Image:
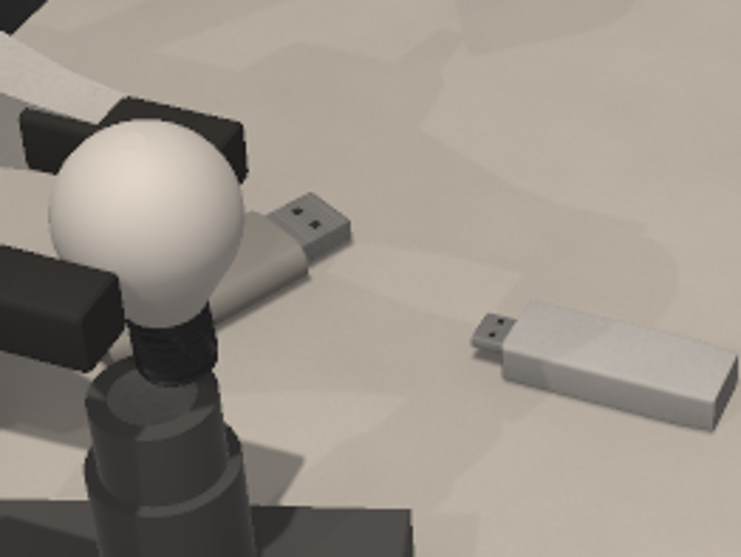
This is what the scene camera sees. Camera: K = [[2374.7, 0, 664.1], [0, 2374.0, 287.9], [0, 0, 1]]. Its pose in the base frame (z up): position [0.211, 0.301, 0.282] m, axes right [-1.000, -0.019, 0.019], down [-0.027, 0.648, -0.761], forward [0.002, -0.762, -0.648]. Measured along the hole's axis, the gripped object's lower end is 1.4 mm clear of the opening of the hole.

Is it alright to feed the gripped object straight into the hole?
No. Tilt the gripped object's top 2.3° to the right, pivoting on its bottom. Shift the gripped object 4.3 mm to the left and 4.9 mm toward the viewer. Then push it straight in.

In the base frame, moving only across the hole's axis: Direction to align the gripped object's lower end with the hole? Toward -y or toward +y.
+y

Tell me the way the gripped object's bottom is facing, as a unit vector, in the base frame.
[-0.03, -0.04, -1.00]

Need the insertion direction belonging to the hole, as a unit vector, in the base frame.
[0.00, 0.00, -1.00]
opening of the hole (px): [152, 394]
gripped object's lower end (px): [178, 360]
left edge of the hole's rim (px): [107, 402]
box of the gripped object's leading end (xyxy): [137, 332, 218, 388]
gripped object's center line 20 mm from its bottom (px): [155, 255]
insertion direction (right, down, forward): [-0.02, 0.76, 0.65]
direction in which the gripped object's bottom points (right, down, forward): [0.01, 0.74, 0.68]
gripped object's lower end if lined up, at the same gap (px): [151, 387]
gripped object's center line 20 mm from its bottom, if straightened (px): [161, 251]
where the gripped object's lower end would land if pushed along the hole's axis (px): [179, 367]
